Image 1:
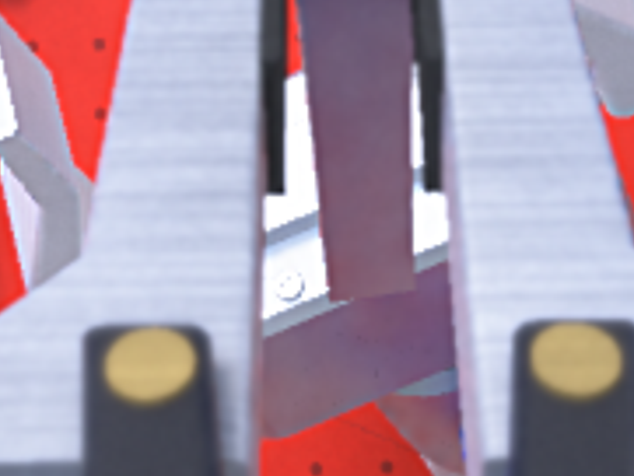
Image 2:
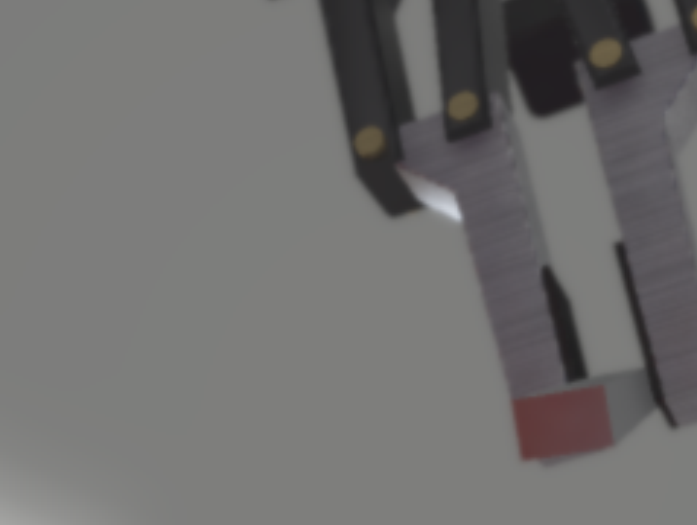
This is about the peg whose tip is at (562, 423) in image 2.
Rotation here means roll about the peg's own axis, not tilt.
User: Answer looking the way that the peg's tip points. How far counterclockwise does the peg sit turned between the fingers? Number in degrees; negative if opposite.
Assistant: 8
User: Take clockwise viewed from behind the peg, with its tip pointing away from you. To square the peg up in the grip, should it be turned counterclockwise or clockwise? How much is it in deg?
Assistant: clockwise, 8°
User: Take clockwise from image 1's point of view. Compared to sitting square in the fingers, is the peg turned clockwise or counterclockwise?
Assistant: counterclockwise
